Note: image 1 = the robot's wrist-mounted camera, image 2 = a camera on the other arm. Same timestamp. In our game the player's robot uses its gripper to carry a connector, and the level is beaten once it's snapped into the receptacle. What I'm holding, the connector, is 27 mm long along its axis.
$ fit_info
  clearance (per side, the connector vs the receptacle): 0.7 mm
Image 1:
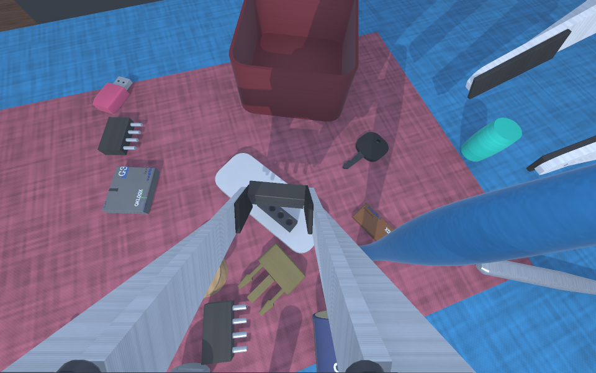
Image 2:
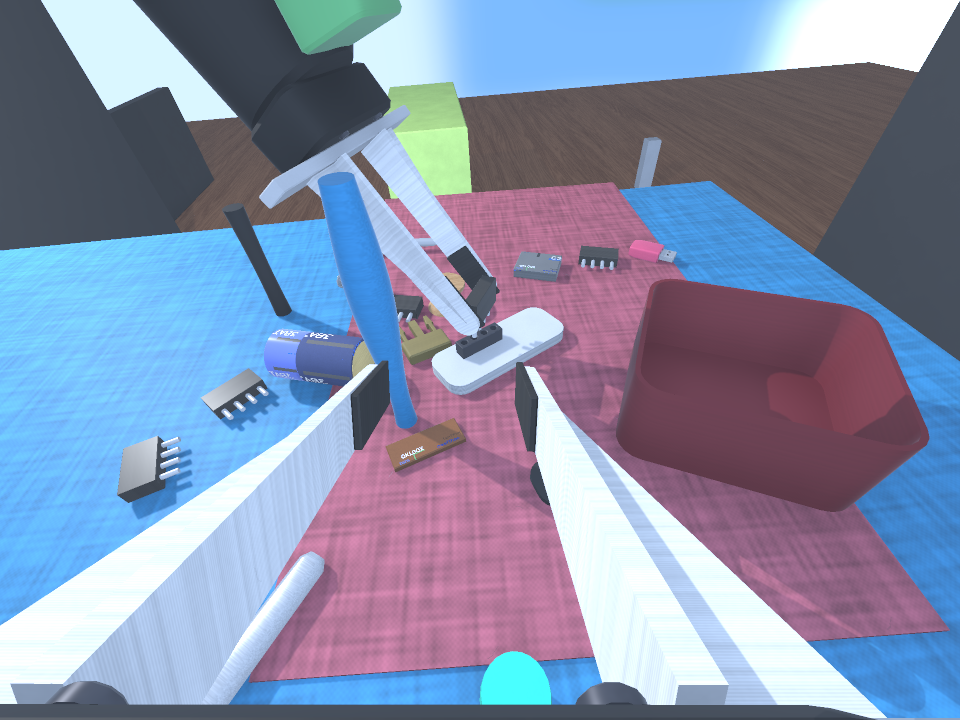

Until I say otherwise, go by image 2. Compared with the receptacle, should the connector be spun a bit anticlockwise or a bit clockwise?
clockwise

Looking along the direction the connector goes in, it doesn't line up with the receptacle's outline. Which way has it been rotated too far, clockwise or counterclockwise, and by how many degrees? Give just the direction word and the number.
counterclockwise 33.7

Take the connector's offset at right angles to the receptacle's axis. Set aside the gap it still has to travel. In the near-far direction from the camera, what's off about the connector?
It's too near the camera.

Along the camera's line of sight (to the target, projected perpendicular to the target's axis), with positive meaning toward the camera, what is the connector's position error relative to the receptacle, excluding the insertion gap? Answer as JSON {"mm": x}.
{"mm": 2.6}

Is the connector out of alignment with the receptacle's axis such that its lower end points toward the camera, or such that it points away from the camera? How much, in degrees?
Toward, 0.7°

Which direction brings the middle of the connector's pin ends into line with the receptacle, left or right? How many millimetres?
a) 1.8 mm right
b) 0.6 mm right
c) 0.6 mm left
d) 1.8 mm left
d

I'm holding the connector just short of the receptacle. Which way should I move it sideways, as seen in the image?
Left.

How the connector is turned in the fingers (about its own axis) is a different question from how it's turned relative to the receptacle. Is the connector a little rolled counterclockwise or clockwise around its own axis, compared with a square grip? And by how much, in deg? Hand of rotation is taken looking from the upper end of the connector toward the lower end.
Clockwise, 4.8°
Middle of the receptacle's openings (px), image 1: (276, 211)
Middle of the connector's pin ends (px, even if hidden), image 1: (278, 204)
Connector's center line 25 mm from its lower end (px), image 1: (277, 191)
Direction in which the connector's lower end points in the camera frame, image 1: [-0.02, 0.37, 0.93]
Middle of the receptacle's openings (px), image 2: (479, 334)
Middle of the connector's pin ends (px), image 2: (481, 325)
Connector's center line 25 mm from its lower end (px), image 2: (479, 292)
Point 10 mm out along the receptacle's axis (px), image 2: (478, 323)
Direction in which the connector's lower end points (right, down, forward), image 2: [0.03, 0.72, 0.69]
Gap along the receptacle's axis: 10.1 mm
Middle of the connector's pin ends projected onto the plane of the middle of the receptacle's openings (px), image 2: (481, 336)
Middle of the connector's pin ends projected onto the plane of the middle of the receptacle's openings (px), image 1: (279, 208)

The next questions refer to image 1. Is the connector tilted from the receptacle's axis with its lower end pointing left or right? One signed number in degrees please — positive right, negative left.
+0.9

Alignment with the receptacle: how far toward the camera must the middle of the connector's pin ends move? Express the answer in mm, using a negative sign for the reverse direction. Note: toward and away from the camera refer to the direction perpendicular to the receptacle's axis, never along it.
+2.2
